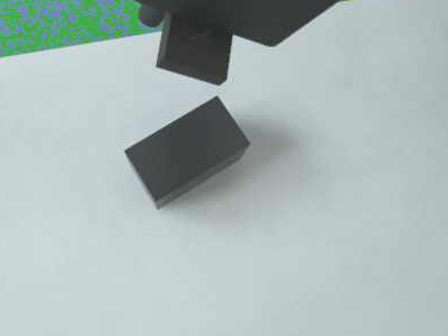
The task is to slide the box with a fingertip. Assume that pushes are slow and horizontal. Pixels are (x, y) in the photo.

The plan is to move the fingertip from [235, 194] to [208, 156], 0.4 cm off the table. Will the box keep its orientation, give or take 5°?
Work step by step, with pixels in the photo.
In the photo, it goes mostly up.
The center of mass is at [185, 155]. Projected to the push's height, it's at [184, 161].
The push's line passes right of the center of mass.
Pushing up, right of the center of mass, turns it counterclockwise.
Answer: No.
